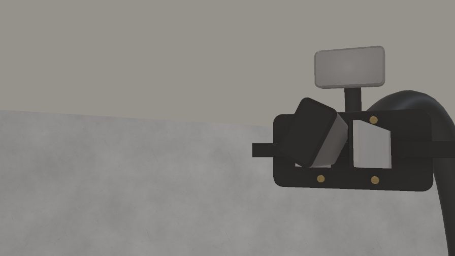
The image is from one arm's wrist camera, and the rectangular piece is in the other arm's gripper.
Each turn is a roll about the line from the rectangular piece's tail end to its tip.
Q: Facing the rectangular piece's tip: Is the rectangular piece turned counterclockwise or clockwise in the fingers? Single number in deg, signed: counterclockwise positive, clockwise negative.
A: -27
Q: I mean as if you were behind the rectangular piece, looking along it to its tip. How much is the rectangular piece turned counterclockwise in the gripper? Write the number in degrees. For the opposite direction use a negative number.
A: 27
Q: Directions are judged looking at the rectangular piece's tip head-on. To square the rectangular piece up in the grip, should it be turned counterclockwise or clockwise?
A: counterclockwise
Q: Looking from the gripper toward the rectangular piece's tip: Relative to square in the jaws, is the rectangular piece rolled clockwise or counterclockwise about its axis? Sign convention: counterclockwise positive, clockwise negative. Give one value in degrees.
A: 27
